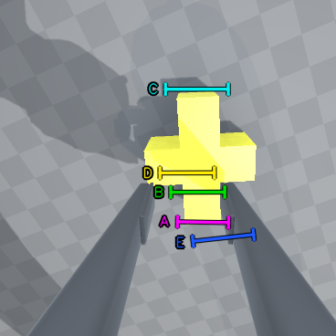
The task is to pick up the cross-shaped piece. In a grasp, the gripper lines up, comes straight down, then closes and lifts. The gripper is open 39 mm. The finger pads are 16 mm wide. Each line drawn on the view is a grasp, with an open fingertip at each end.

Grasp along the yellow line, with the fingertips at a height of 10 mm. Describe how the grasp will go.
A finger hits the cross-shaped piece on the way in.
